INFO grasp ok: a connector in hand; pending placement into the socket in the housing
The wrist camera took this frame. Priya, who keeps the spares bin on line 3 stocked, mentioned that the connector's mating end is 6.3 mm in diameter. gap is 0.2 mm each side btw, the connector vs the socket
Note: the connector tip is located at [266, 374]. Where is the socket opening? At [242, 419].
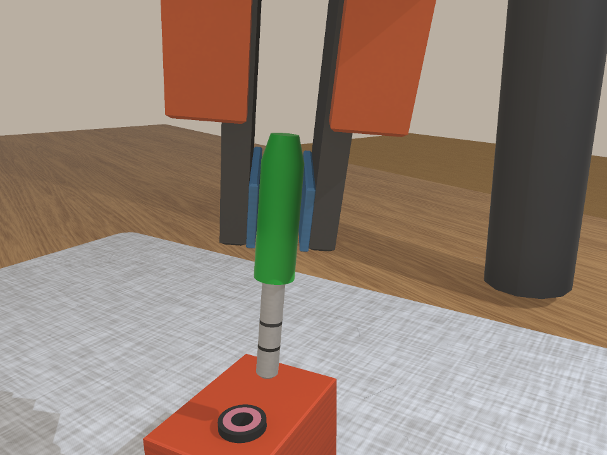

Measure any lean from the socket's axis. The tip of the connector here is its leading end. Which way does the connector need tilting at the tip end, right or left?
Right
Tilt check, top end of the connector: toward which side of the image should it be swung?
Left
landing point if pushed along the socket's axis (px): [268, 421]
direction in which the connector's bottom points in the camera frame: [-0.08, 0.96, 0.27]
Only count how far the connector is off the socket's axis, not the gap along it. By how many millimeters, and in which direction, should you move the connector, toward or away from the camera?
2.0 mm away from the camera
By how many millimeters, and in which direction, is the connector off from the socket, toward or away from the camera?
2.0 mm toward the camera
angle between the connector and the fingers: 15 degrees
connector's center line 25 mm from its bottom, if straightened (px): [263, 294]
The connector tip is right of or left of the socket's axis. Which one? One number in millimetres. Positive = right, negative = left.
7.8
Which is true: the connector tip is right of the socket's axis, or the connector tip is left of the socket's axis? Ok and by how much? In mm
right, 7.8 mm
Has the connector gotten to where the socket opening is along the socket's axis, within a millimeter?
no
